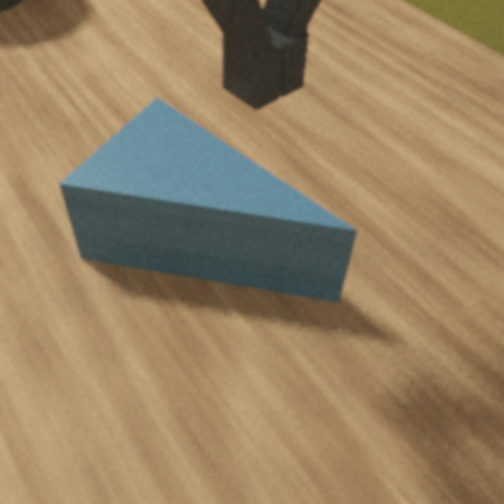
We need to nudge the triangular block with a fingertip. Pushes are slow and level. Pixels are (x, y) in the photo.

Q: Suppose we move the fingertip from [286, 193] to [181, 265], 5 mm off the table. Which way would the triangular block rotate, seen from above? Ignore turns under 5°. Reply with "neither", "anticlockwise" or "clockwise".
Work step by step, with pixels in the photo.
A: In the photo, it goes mostly left.
The center of mass is at [188, 205]. Projected to the push's height, it's at [190, 232].
The push's line passes below the center of mass.
Pushing left, below the center of mass, turns it clockwise.
Answer: clockwise
